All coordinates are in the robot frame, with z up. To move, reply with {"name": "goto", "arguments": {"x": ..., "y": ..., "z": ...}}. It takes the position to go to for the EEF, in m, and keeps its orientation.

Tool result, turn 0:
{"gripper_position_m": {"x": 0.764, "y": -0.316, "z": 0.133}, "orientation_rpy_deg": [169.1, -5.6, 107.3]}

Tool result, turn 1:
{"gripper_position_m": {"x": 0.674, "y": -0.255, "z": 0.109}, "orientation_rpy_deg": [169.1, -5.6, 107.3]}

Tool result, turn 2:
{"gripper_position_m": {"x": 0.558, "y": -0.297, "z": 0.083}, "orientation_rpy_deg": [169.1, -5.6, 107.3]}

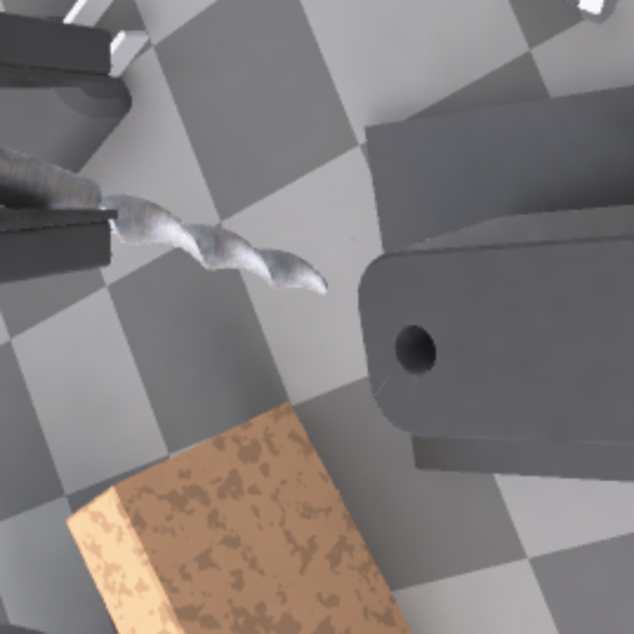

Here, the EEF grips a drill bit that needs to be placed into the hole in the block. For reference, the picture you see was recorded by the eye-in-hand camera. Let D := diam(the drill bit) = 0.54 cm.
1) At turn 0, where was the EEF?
{"x": 0.764, "y": -0.316, "z": 0.133}
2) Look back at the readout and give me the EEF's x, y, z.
{"x": 0.558, "y": -0.297, "z": 0.083}
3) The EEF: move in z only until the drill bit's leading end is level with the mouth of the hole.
{"name": "goto", "arguments": {"x": 0.558, "y": -0.297, "z": 0.079}}
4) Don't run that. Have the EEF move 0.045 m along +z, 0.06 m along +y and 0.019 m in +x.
{"name": "goto", "arguments": {"x": 0.577, "y": -0.237, "z": 0.128}}
